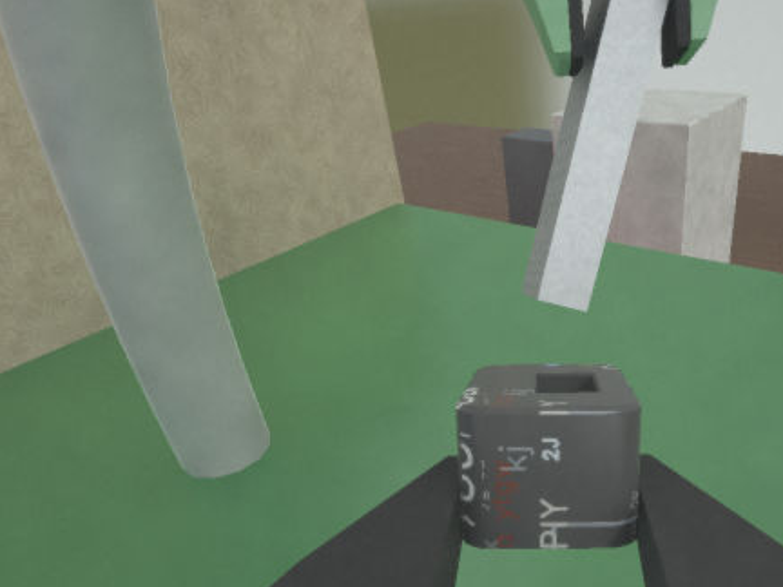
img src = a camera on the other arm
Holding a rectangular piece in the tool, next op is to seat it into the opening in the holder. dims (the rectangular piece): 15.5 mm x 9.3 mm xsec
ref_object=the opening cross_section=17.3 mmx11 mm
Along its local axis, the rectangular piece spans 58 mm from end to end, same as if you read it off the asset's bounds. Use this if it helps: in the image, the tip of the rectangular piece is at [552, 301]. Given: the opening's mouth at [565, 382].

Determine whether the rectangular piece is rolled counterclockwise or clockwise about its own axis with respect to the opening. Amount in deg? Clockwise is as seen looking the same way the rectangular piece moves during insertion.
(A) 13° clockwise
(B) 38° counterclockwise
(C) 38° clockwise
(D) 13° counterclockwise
D
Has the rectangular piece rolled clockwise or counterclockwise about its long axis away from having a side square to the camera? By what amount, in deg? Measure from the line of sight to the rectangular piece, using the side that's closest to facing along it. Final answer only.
14° counterclockwise
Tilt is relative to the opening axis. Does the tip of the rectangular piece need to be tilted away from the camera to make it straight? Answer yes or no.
yes
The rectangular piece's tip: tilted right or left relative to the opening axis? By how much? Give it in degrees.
14° left
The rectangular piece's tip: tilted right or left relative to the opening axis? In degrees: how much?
14° left
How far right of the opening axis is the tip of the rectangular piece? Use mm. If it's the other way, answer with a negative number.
-2
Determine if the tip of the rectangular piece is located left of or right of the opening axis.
Left
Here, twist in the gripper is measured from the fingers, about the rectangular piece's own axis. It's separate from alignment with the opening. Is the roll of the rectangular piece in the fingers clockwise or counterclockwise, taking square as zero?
Counterclockwise
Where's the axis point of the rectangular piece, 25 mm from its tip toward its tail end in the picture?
[586, 165]
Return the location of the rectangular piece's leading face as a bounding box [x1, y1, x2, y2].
[521, 292, 586, 311]
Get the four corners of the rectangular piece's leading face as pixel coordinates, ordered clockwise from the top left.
[521, 292], [565, 303], [586, 311], [537, 299]
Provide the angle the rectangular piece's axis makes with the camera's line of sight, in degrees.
88
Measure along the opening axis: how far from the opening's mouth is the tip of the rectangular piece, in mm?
14 mm
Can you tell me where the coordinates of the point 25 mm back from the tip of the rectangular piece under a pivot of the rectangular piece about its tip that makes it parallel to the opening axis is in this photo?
[551, 159]
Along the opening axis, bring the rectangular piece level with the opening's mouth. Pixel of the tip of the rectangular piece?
[552, 377]
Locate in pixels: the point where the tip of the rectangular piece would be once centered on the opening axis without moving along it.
[565, 303]
